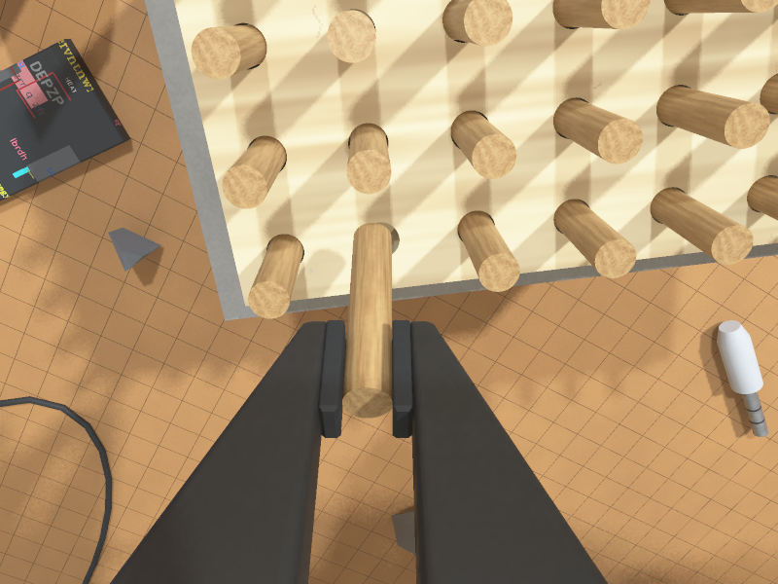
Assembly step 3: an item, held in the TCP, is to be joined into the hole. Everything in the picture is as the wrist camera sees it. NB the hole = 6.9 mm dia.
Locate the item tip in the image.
[372, 238]
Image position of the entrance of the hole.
[380, 240]
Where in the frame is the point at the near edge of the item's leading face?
[371, 222]
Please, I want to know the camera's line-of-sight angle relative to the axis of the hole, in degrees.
19°
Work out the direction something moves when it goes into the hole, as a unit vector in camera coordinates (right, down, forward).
[-0.04, -0.41, 0.91]
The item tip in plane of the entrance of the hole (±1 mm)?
no
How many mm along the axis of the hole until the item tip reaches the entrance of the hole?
10.8 mm
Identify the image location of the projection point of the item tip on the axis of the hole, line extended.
[382, 262]
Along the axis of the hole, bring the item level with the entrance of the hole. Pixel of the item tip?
[371, 218]
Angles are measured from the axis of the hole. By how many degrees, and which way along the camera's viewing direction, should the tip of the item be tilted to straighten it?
19° away from the camera
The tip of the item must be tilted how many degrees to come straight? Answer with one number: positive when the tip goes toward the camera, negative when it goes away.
-19°
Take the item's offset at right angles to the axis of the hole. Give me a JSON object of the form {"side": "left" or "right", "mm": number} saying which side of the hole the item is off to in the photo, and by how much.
{"side": "left", "mm": 1.4}
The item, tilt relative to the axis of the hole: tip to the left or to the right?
right
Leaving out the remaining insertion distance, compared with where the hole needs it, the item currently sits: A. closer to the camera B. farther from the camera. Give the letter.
A
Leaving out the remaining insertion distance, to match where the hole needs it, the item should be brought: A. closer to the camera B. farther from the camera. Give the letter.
B
